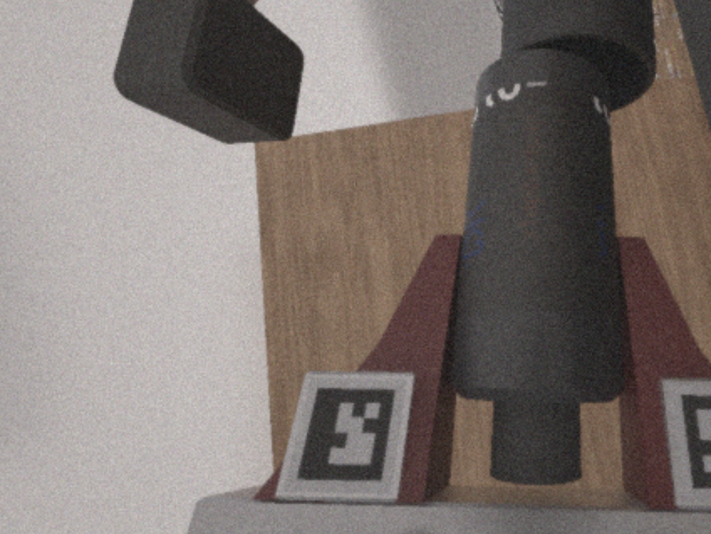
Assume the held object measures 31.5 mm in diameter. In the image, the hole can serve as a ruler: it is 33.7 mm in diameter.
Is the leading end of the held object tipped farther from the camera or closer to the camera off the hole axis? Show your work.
If it were straight, the held object would be seen about 60° from end-on
It's seen about 52° from end-on
Its back end leans 60 - 52 = 8° closer to the camera, so its leading end points farther from the camera
Answer: Farther
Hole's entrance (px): (576, 83)
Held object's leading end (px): (542, 91)
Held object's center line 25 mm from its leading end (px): (540, 184)
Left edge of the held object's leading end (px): (485, 92)
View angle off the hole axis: 59 degrees
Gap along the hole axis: 2.1 mm
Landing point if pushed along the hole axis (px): (542, 83)
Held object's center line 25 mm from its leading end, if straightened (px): (540, 190)
